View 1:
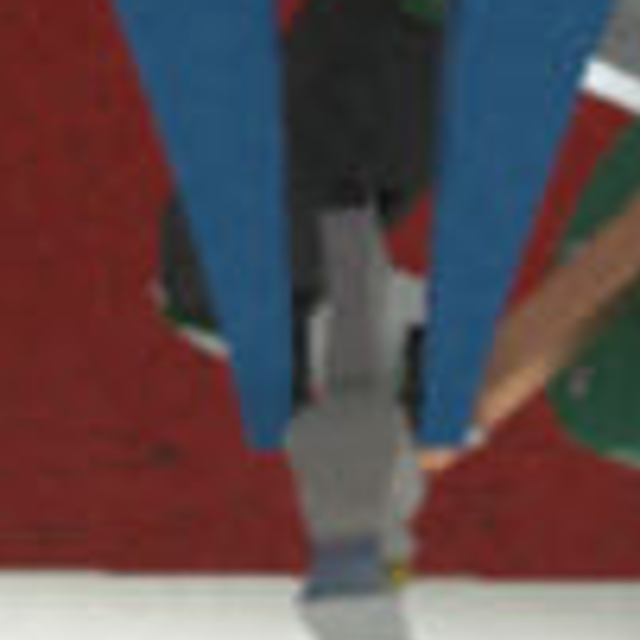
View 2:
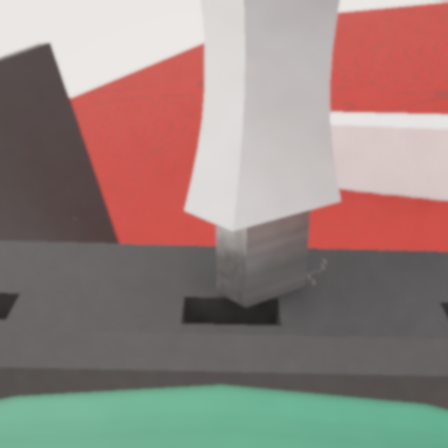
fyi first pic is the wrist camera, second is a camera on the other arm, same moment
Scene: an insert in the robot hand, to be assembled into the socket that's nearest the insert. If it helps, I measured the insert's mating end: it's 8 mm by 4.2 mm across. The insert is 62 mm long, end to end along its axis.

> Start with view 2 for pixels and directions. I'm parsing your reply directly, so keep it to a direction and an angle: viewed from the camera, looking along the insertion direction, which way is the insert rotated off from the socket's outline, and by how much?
counterclockwise 40°
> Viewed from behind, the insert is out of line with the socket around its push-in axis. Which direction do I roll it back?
Clockwise
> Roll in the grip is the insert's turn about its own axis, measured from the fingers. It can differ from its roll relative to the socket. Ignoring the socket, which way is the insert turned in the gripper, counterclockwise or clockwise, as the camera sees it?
It's turned counterclockwise in the gripper.
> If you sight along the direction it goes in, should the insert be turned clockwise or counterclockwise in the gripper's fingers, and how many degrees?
Clockwise, 12 degrees
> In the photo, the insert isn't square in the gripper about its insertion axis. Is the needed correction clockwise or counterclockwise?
Clockwise
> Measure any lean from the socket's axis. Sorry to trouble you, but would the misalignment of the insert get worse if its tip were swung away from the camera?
No
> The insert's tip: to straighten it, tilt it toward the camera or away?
Away, by 2°.
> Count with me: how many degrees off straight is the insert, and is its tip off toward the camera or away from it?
2 degrees, toward the camera.
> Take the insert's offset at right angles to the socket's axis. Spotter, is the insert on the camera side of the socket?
No
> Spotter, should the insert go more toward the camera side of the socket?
Yes
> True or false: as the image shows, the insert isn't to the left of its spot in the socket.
True
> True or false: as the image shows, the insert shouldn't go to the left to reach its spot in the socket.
False
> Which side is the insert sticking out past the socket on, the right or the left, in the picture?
right
